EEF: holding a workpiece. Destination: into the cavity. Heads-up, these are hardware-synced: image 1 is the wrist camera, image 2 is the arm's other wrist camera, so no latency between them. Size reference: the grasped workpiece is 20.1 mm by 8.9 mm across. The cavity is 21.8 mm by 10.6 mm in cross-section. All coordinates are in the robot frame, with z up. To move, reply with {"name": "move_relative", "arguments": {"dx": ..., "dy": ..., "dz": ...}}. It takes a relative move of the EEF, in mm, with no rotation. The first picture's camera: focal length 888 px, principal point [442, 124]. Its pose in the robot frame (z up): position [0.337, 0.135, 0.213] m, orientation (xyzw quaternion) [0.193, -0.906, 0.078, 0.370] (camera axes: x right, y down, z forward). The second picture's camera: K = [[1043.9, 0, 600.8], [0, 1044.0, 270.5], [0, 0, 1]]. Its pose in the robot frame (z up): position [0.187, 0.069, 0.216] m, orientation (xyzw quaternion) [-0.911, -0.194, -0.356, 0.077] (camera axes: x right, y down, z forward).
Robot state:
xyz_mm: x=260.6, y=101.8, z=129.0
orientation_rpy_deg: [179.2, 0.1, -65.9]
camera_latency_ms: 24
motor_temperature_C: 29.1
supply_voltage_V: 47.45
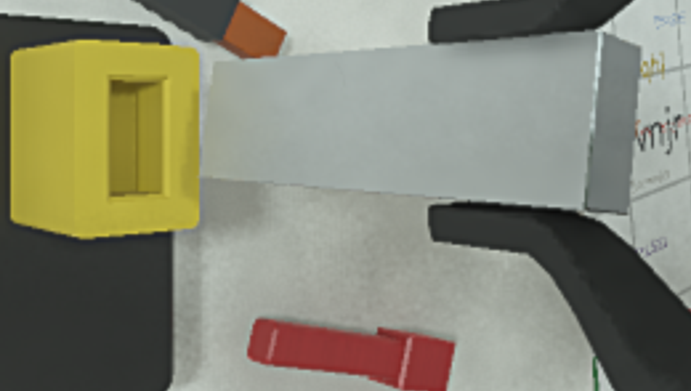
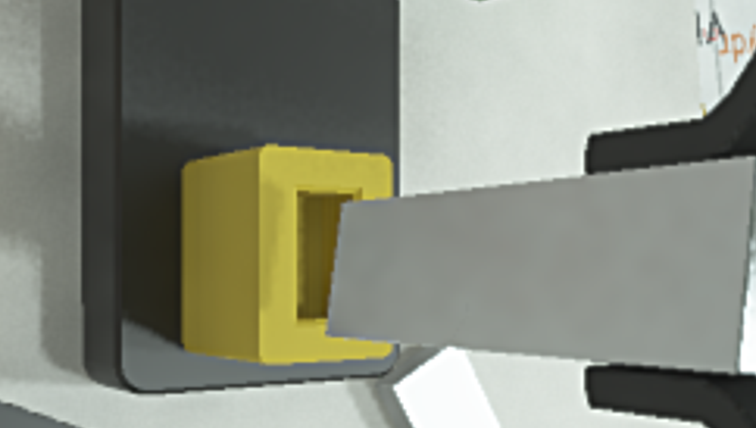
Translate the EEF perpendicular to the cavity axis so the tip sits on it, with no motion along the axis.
{"name": "move_relative", "arguments": {"dx": 4.4, "dy": 5.3, "dz": 0.0}}
